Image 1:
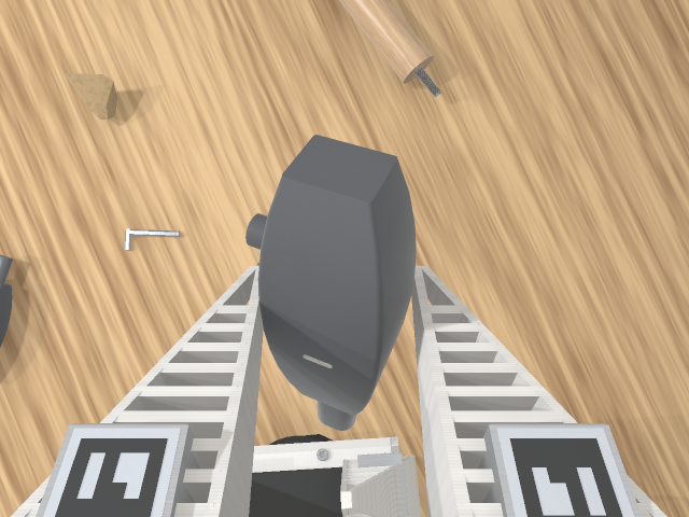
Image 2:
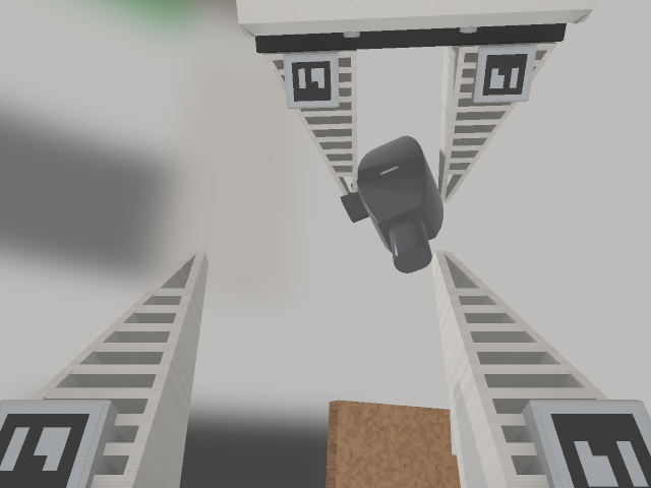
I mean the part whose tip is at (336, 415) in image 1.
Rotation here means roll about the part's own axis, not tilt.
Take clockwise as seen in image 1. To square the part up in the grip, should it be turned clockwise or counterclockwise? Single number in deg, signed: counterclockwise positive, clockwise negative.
24
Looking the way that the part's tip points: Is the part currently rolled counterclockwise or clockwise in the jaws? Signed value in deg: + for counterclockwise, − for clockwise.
-24
